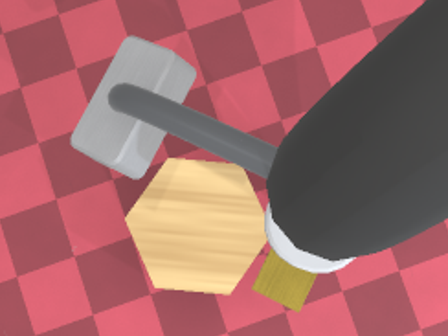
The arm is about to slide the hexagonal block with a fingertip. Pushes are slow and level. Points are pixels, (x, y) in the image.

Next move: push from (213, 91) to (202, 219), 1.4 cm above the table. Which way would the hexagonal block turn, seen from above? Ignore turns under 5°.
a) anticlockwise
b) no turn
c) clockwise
b
